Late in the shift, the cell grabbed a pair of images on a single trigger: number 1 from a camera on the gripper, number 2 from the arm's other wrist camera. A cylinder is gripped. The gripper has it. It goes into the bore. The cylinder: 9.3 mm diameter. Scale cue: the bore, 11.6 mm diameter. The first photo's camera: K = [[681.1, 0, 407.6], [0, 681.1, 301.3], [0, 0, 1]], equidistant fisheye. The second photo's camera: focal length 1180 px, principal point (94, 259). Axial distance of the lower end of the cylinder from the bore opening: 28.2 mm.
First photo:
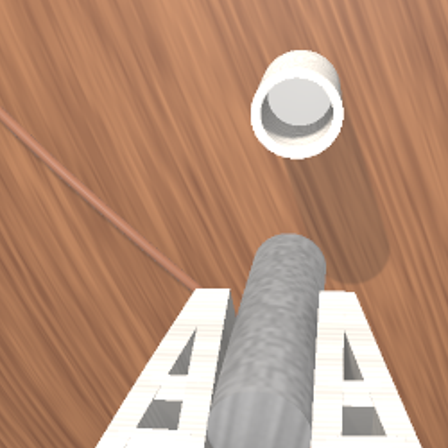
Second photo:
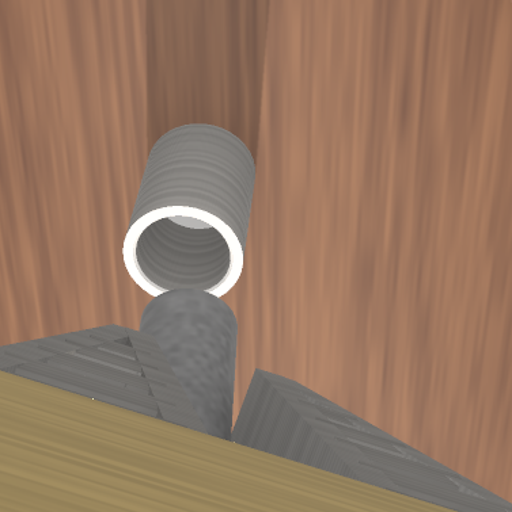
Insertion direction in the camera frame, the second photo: [0.18, -0.58, 0.80]
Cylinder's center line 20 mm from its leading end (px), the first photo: (272, 355)
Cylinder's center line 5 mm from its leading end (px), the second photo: (184, 361)
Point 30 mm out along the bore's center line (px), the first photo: (287, 177)
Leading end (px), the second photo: (188, 326)
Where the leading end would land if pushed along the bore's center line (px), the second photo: (217, 174)

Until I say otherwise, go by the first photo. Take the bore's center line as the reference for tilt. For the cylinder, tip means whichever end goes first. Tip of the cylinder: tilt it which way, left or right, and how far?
3° to the left
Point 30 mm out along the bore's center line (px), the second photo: (146, 426)
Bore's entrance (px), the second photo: (182, 256)
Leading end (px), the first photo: (289, 267)

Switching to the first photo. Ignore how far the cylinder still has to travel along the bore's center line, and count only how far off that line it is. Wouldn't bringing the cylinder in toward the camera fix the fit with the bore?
Yes
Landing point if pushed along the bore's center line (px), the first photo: (296, 189)
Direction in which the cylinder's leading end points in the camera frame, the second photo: [0.13, -0.60, 0.79]
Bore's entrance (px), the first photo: (296, 114)

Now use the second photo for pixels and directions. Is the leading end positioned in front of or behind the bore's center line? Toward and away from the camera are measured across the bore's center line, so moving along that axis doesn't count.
In front

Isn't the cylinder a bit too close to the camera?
Yes
